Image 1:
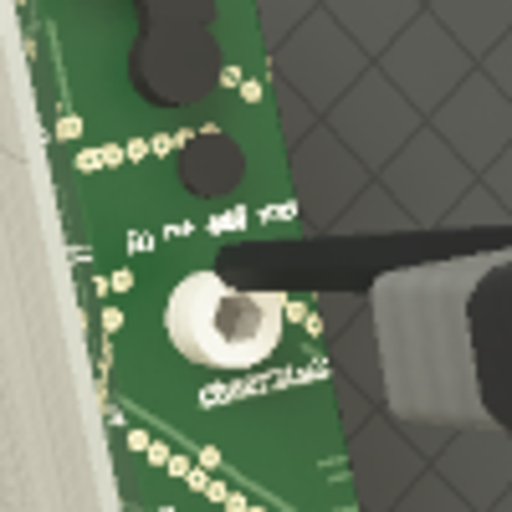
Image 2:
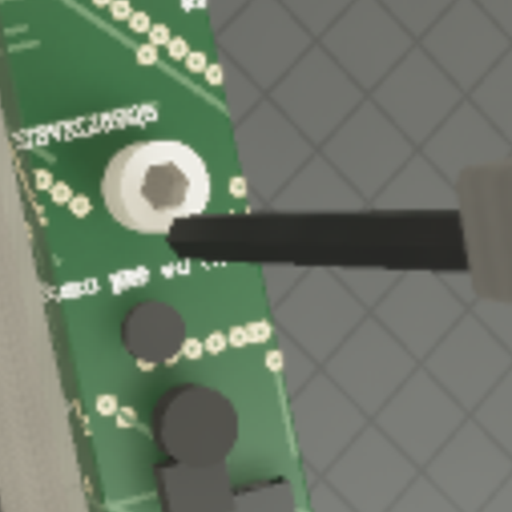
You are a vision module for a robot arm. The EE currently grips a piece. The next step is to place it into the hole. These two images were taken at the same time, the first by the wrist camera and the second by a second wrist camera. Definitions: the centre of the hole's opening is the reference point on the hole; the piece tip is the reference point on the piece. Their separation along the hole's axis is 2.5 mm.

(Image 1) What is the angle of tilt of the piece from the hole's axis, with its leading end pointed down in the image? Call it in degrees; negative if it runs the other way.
-1
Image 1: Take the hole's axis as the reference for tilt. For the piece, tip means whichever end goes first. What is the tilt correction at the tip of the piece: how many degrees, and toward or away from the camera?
6° toward the camera
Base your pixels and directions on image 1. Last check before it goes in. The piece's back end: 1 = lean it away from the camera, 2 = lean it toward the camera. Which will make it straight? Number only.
1
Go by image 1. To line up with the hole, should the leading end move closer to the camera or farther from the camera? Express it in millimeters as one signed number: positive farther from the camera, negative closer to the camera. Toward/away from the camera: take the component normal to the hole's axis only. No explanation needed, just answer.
1.1
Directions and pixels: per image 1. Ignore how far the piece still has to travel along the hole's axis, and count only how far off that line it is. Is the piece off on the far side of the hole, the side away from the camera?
No
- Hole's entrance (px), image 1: (237,318)
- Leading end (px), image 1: (235,265)
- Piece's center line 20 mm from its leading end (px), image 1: (313,264)
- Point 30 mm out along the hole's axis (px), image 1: (402,320)
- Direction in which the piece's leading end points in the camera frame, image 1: [-0.19, -0.01, 0.98]
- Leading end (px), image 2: (186,236)
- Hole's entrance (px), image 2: (165,186)
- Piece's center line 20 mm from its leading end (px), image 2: (290,238)
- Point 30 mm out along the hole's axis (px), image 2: (285,184)
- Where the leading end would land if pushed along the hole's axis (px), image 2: (178,236)
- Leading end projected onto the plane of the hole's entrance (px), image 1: (224,266)
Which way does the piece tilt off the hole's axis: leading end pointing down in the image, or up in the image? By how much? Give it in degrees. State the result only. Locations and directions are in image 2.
1° down
